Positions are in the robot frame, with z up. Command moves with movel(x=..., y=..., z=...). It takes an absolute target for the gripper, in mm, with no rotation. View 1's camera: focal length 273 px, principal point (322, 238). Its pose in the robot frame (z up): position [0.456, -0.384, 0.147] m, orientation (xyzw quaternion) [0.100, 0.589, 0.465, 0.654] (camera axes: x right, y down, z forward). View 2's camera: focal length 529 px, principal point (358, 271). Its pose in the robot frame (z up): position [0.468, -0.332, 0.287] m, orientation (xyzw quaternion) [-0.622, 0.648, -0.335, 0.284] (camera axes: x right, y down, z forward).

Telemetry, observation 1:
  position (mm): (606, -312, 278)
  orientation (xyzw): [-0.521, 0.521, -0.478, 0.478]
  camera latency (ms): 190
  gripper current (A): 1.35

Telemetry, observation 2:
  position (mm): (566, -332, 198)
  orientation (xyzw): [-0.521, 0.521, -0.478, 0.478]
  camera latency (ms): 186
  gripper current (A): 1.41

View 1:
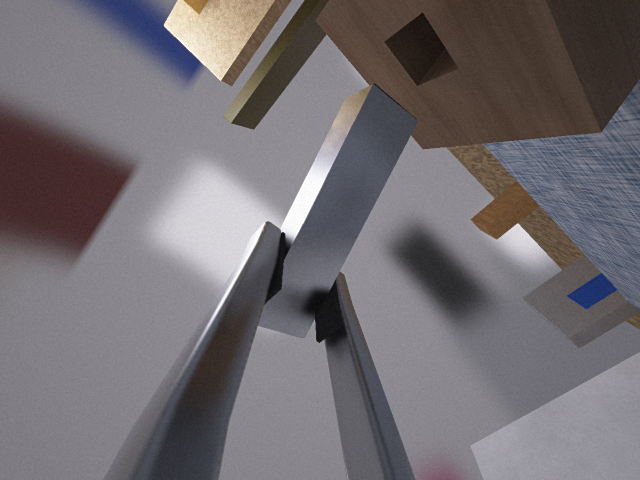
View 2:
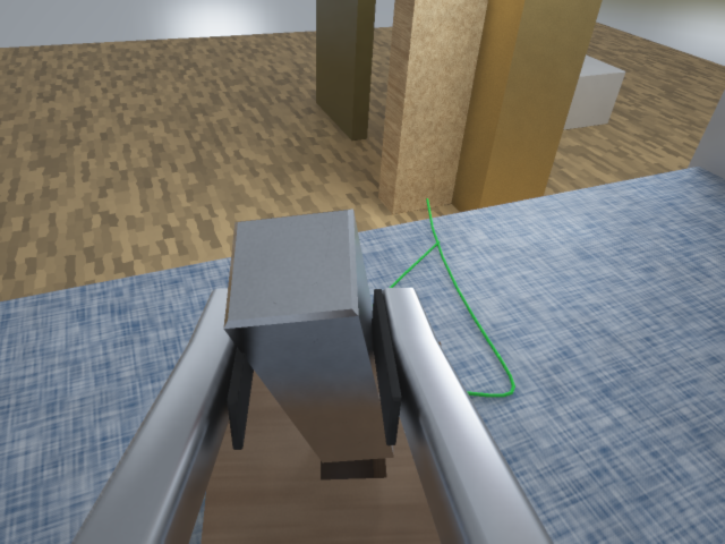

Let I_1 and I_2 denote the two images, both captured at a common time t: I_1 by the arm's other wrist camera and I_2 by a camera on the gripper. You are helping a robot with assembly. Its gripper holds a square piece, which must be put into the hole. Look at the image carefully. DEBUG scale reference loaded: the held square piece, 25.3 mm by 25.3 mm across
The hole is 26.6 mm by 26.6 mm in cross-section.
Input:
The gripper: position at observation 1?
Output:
(606, -312, 278)
